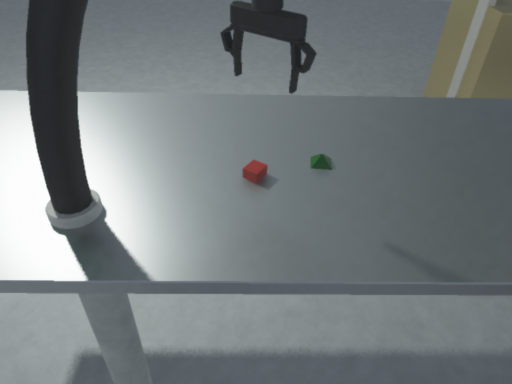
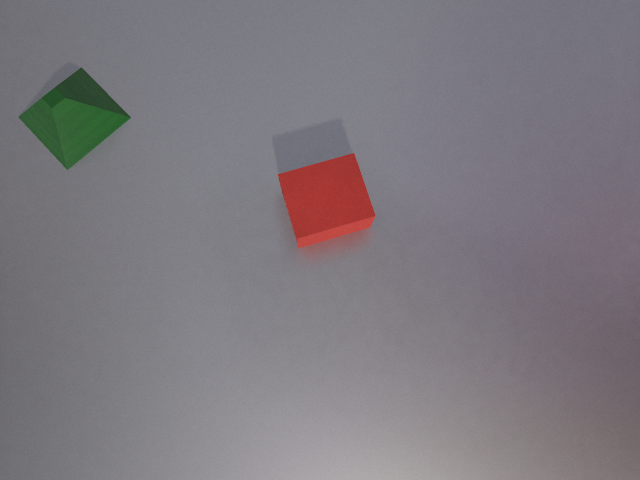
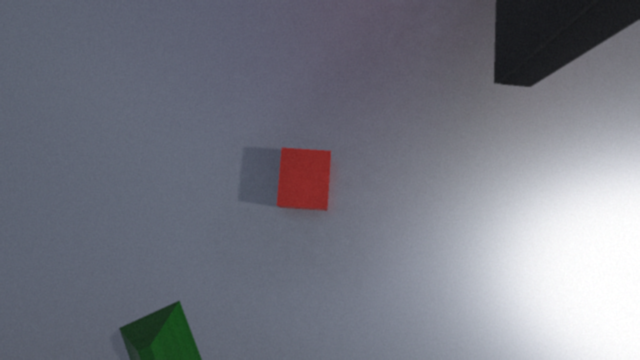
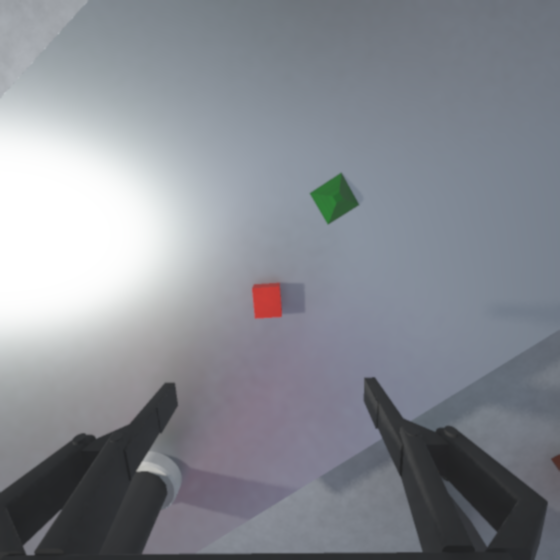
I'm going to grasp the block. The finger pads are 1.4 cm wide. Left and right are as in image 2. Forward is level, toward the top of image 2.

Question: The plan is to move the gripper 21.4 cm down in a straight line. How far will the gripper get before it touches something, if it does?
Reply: About 19.6 cm
